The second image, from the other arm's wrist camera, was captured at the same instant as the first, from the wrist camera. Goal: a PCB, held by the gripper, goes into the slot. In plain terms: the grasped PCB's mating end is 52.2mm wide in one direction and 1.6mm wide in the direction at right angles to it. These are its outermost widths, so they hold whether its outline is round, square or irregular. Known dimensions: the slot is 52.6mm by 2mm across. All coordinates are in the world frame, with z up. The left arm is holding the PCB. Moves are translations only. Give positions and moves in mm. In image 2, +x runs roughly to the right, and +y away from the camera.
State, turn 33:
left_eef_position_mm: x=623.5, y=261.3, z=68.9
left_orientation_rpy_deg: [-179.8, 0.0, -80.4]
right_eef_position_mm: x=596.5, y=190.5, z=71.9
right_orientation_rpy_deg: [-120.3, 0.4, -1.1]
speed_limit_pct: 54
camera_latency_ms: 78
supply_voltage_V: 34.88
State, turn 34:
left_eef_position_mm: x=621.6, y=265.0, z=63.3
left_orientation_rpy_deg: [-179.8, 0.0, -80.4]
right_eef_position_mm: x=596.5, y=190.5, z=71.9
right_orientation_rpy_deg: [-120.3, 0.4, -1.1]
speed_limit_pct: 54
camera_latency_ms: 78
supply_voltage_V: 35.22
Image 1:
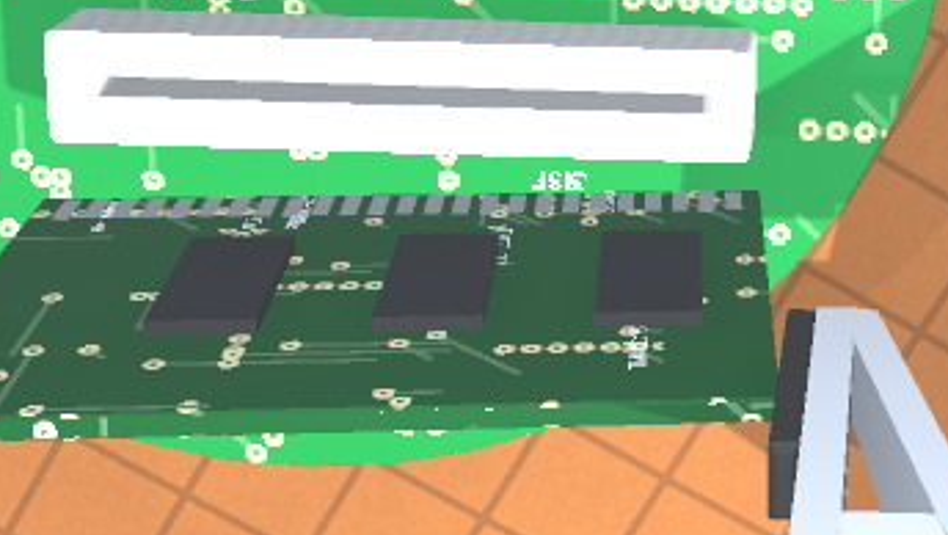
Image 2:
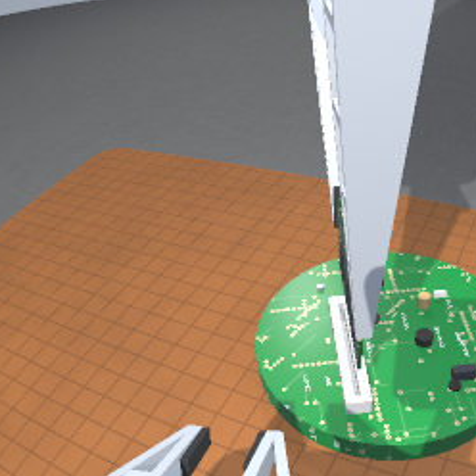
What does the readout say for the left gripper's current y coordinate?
265.0 mm

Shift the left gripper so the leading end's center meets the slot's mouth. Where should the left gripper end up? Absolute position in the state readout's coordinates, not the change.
x=620.5, y=271.7, z=39.5

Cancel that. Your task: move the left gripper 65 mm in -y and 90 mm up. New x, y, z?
x=621.6, y=200.0, z=153.3

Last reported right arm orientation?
[-120.3, 0.4, -1.1]
